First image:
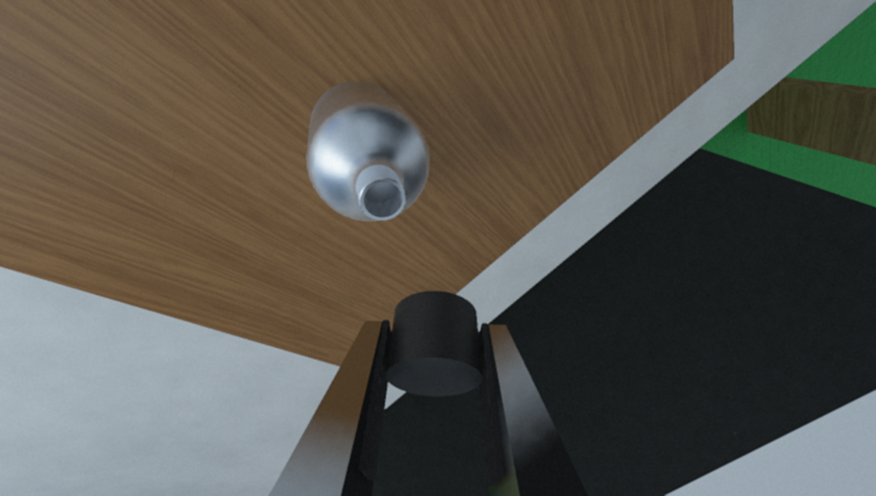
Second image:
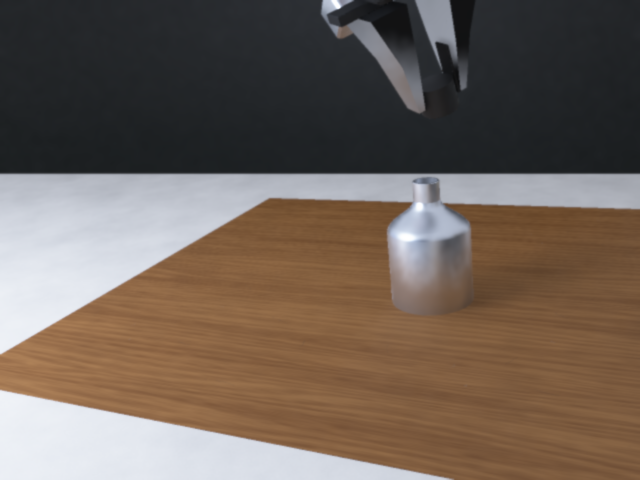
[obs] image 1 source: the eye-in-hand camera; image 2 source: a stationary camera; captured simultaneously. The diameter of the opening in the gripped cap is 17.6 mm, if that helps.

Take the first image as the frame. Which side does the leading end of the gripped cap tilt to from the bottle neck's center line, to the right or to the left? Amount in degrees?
right, 19 degrees
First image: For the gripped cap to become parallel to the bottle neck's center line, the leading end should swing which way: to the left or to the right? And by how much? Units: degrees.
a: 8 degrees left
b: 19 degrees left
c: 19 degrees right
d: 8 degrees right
b
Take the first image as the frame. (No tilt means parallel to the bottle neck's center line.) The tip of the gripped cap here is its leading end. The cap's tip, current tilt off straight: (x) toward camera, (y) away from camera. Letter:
x
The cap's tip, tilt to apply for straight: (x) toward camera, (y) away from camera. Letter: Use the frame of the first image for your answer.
y
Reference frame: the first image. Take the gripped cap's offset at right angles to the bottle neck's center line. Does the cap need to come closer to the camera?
Yes.
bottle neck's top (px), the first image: (383, 200)
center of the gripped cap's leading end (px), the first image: (435, 315)
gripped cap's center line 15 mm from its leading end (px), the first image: (434, 368)
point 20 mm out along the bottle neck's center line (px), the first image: (393, 230)
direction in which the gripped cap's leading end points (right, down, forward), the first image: [0.03, -0.72, 0.69]
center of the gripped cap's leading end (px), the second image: (440, 109)
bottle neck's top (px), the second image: (425, 180)
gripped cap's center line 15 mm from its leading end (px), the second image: (434, 86)
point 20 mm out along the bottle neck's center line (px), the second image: (423, 149)
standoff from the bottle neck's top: 46 mm
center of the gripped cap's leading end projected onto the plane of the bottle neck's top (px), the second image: (444, 182)
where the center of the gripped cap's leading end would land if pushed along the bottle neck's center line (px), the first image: (401, 228)
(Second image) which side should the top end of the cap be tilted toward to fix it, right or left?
right
